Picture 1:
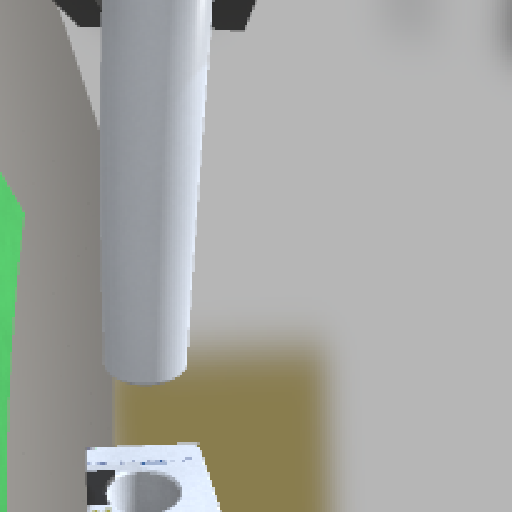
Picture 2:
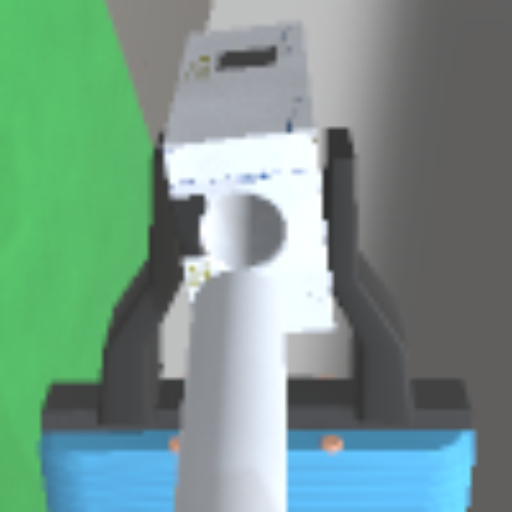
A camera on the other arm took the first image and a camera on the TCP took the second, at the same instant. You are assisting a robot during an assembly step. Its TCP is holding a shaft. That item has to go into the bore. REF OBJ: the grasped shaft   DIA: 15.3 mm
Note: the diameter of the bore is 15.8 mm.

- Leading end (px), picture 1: (145, 367)
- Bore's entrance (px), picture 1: (143, 490)
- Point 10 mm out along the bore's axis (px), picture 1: (143, 450)
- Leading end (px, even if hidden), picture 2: (239, 303)
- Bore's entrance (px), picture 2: (242, 232)
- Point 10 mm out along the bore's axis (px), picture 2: (241, 255)
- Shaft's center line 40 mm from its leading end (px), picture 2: (231, 465)
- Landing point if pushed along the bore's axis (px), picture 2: (242, 232)
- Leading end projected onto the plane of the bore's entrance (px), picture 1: (143, 490)

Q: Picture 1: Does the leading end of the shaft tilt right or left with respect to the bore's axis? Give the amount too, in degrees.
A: Right, 0.7 degrees

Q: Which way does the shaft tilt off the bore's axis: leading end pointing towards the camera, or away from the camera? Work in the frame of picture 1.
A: Away

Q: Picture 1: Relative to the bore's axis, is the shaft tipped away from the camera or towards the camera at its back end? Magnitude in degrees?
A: Towards, 6.9 degrees
